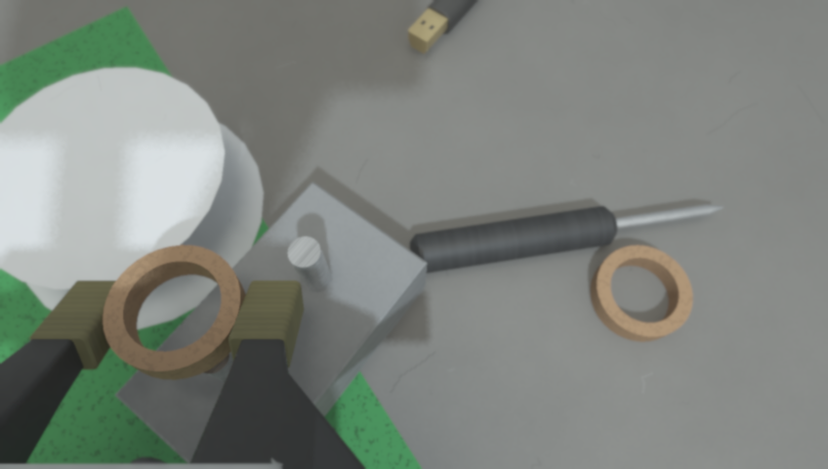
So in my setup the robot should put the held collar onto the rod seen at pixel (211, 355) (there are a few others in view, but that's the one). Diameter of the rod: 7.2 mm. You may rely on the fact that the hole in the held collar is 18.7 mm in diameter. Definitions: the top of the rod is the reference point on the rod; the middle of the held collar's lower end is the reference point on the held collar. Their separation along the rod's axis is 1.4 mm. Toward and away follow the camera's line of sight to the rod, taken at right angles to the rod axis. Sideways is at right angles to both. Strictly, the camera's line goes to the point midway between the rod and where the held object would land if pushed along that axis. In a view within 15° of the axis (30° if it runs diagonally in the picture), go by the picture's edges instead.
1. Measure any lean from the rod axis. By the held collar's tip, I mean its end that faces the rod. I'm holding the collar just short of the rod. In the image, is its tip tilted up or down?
Down

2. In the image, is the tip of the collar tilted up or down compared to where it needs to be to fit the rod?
down

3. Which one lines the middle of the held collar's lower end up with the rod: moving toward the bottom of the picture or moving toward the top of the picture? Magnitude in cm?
0.36 cm down

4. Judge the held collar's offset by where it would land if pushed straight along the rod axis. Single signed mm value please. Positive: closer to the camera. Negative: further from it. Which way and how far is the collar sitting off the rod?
-9.3

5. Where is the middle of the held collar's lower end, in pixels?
(184, 316)

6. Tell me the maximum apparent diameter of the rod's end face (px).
38

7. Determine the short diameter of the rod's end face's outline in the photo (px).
33

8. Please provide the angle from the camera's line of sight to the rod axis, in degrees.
21.4

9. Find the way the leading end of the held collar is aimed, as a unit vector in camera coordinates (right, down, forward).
[-0.03, 0.47, 0.88]

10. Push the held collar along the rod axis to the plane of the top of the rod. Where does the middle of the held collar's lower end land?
(186, 318)

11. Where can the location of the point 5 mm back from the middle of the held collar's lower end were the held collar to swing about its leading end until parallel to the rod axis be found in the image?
(174, 310)

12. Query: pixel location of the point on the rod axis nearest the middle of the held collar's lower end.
(209, 354)
